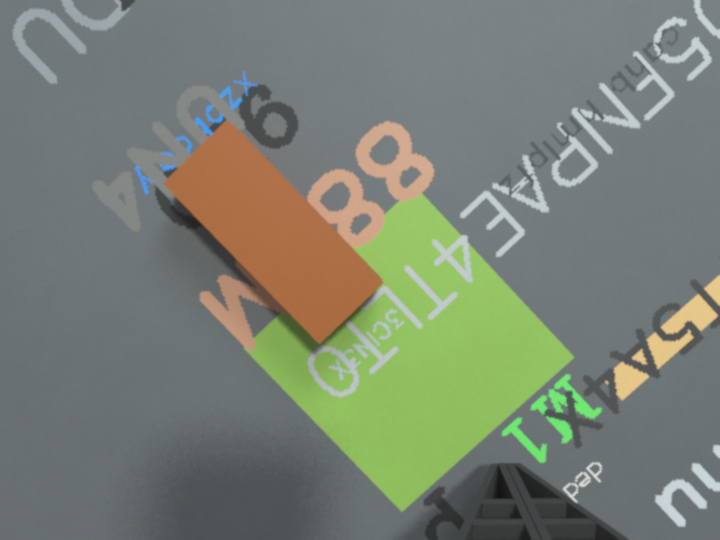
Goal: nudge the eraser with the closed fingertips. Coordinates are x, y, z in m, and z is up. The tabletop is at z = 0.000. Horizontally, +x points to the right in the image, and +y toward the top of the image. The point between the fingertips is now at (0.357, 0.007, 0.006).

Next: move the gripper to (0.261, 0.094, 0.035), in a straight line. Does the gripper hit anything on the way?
No.

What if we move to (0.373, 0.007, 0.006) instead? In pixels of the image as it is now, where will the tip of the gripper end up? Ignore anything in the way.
(572, 492)
